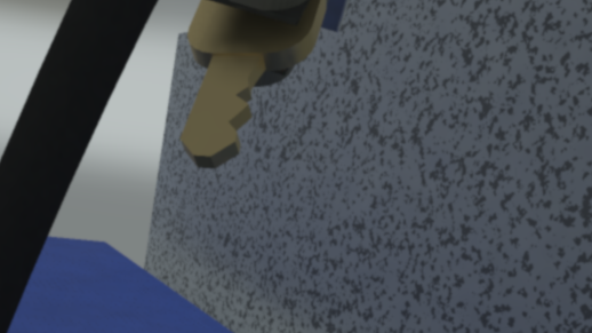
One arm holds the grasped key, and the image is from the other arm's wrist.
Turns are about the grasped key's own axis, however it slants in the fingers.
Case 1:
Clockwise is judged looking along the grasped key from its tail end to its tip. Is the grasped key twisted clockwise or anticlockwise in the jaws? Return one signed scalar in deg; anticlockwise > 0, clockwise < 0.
-18
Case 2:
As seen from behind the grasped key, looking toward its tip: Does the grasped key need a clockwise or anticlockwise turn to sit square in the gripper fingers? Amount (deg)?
18° anticlockwise
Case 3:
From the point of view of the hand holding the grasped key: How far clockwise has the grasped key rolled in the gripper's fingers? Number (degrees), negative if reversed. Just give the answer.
18
